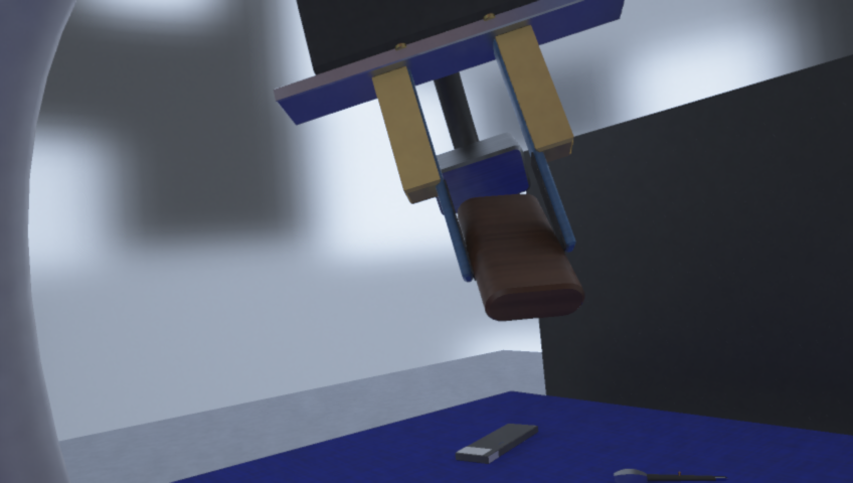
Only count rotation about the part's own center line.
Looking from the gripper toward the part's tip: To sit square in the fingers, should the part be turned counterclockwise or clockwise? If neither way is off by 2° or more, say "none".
clockwise
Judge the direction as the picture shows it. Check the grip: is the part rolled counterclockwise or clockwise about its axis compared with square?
clockwise
